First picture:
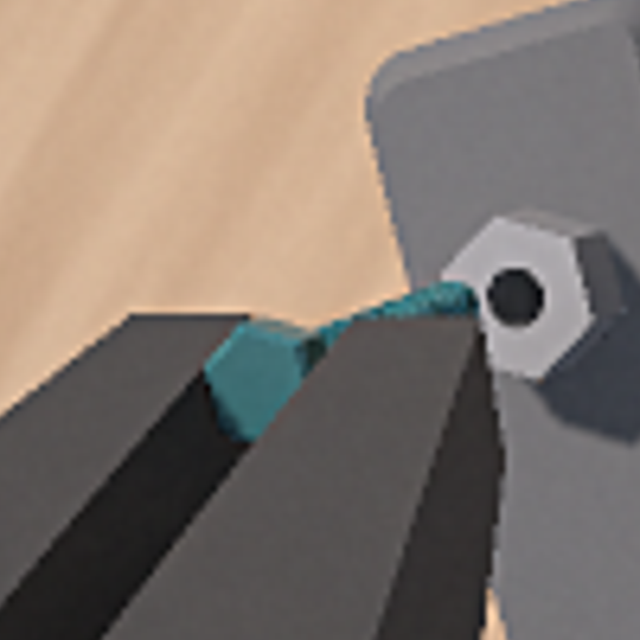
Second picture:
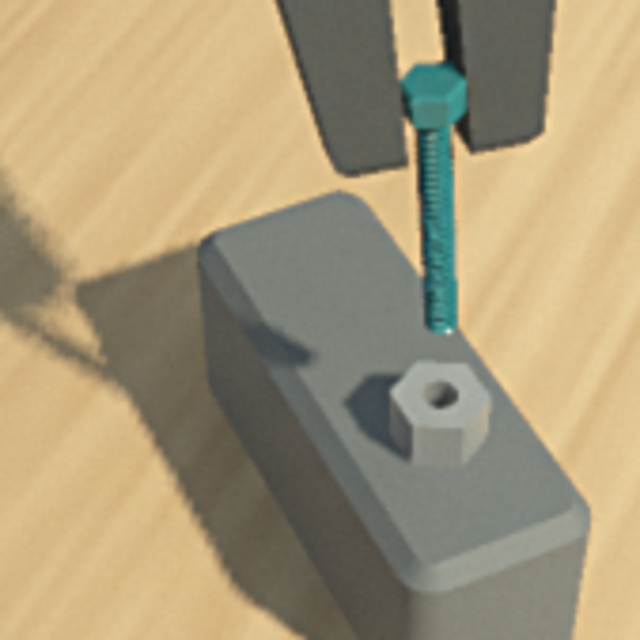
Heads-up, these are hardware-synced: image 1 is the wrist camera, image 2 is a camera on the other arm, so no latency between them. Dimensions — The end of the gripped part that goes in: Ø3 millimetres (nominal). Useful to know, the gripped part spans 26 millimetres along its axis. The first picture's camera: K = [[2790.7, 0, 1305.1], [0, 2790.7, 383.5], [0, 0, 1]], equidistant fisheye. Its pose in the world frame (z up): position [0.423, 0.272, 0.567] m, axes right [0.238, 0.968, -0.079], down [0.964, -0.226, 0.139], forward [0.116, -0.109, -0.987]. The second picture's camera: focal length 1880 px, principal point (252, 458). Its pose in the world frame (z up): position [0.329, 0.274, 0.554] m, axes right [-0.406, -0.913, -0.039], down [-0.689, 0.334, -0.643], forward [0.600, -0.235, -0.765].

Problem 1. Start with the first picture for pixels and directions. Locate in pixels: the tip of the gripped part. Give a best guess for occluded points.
(454, 309)
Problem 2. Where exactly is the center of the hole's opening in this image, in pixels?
(515, 298)
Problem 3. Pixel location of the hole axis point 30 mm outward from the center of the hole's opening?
(270, 376)
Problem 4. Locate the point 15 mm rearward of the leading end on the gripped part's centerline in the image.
(350, 351)
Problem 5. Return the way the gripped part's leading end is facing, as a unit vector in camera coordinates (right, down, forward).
[0.01, -0.15, 0.99]
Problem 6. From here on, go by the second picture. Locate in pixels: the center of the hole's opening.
(440, 394)
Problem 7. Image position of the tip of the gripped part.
(441, 323)
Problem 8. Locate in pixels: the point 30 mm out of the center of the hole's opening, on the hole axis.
(454, 131)
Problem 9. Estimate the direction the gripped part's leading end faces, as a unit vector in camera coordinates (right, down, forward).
[0.11, 0.64, 0.76]
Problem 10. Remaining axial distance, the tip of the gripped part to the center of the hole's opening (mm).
10 mm
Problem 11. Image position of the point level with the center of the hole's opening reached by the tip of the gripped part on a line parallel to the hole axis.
(437, 399)
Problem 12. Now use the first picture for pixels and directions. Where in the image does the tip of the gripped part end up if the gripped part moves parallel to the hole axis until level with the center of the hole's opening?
(522, 288)
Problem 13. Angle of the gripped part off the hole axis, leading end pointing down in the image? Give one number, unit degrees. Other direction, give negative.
-2
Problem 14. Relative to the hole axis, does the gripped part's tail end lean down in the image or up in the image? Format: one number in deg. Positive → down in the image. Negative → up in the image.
2
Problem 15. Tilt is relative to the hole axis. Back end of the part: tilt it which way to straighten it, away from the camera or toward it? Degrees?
Away from the camera, 4°
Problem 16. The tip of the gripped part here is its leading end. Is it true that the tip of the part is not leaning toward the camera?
Yes
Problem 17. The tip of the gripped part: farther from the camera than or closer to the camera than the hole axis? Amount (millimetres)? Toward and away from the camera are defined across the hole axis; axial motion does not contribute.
1 mm closer
